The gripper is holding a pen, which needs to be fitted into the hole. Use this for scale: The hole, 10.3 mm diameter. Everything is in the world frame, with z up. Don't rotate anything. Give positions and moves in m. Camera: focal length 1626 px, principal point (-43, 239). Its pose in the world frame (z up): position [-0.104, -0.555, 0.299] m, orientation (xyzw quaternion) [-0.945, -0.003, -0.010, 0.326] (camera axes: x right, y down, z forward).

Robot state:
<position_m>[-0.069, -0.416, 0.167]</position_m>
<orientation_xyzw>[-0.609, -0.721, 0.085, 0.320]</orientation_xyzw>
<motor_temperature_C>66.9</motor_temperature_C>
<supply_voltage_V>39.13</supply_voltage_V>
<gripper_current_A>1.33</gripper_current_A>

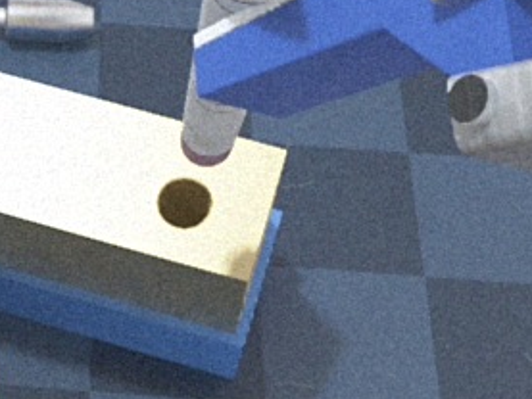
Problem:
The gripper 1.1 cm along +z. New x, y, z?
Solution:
[-0.069, -0.416, 0.178]
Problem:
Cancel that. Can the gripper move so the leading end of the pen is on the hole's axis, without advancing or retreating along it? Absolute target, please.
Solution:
[-0.072, -0.416, 0.166]
